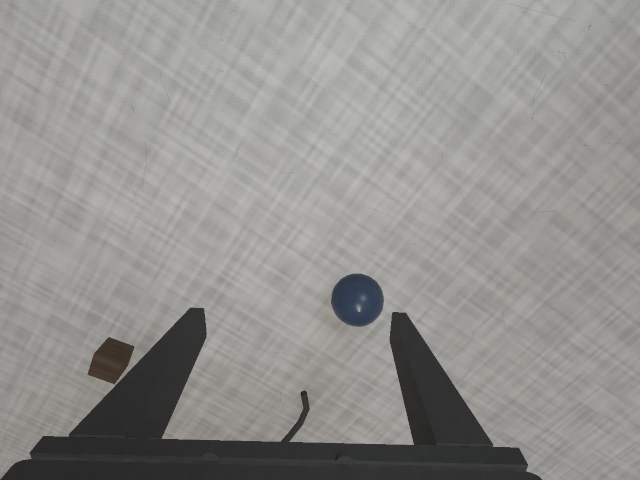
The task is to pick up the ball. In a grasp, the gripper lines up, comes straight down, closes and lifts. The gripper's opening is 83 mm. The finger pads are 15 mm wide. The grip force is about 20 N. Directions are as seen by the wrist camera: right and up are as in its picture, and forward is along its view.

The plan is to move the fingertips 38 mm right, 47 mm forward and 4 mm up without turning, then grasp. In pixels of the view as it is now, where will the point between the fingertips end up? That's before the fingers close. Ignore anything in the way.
(368, 297)

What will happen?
It's held firmly, and lifts cleanly.

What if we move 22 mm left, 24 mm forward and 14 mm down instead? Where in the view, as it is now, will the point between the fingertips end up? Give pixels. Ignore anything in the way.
(256, 340)

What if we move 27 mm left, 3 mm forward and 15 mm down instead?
(240, 354)

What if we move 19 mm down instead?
(298, 365)

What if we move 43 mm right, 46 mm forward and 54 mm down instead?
(378, 401)
